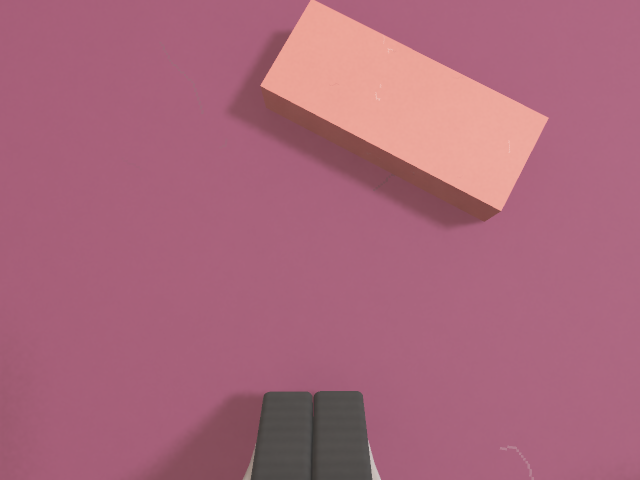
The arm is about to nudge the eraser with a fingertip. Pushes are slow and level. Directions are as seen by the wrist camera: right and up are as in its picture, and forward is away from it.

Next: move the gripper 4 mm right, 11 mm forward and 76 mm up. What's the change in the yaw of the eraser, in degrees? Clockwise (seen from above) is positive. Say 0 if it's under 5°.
36
